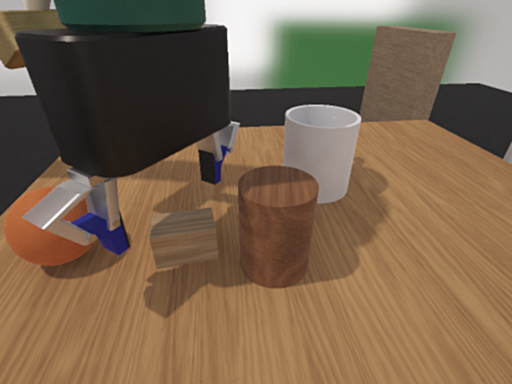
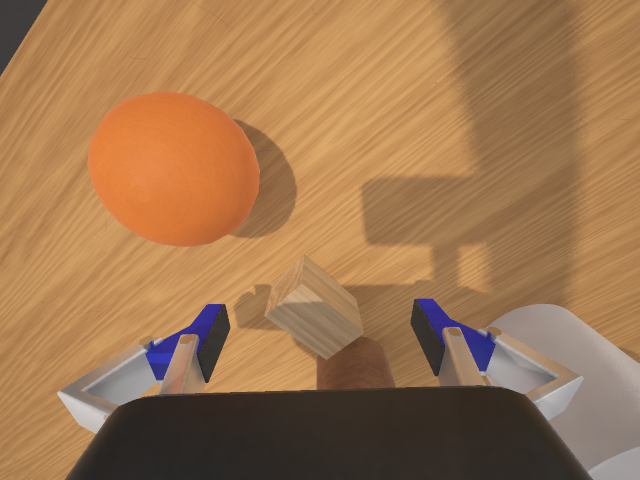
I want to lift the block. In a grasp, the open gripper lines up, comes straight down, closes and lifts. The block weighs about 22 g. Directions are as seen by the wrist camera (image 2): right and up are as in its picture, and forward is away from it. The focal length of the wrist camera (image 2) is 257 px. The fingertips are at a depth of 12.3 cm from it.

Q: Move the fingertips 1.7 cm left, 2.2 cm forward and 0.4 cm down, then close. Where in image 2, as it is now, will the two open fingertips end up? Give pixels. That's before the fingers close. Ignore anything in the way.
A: (212, 312) and (368, 308)

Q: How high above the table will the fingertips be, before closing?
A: 1.7 cm

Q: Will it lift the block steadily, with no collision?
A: Yes.
